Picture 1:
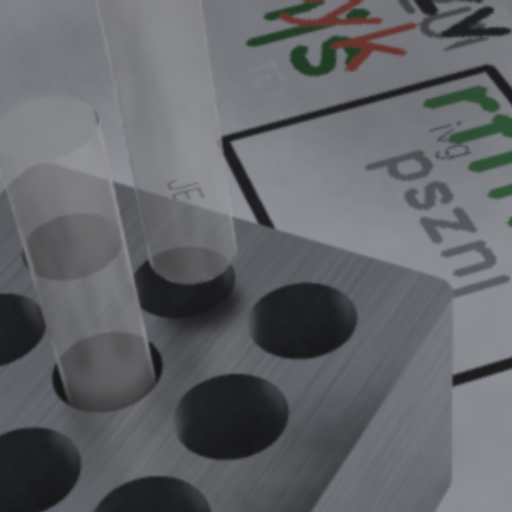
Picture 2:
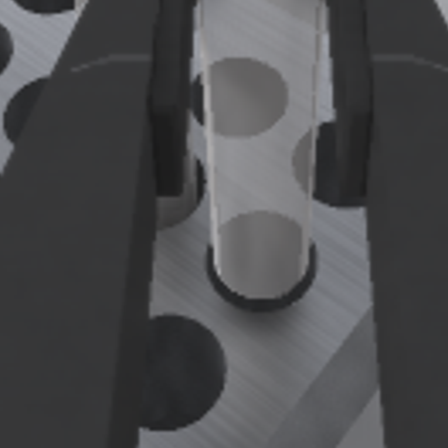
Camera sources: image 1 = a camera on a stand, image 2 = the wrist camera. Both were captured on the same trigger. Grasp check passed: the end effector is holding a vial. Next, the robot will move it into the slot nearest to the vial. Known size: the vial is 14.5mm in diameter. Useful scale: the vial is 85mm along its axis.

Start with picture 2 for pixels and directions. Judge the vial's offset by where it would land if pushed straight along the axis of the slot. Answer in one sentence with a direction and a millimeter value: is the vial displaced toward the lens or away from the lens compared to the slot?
It is displaced 2 mm toward the lens.

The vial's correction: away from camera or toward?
Away from the camera.

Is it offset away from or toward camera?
Toward
